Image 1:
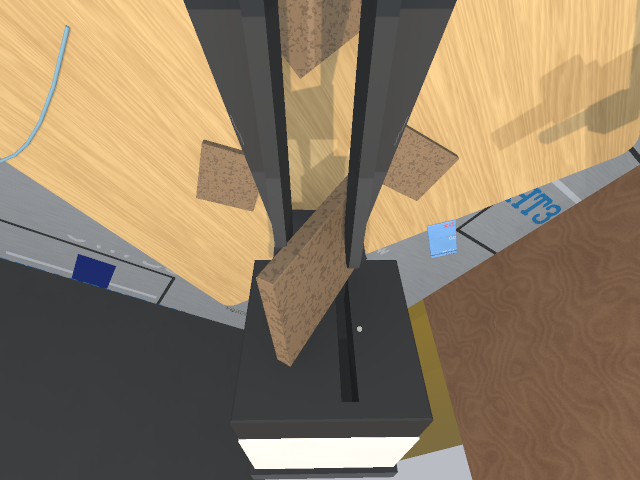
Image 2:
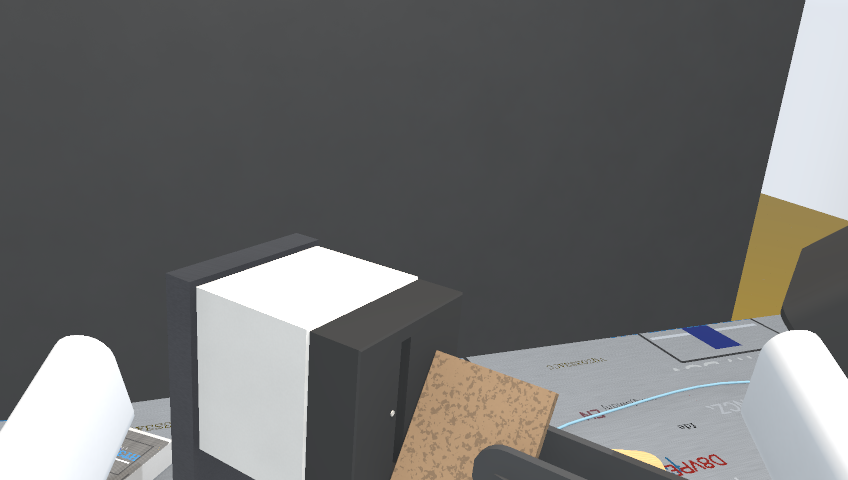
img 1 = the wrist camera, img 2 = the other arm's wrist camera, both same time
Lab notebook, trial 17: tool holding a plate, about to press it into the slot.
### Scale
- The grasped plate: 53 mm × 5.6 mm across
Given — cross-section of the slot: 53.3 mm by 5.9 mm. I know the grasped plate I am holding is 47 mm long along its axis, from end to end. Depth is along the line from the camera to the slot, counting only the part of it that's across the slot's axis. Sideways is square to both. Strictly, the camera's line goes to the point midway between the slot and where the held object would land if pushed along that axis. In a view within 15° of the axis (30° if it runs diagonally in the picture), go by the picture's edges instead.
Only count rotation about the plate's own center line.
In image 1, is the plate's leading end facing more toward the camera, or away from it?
away
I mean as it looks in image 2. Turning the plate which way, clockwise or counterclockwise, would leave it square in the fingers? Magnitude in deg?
30° counterclockwise
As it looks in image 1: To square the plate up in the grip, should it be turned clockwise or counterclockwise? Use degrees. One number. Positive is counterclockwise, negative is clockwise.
30
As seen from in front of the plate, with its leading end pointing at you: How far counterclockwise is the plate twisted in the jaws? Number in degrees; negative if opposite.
30
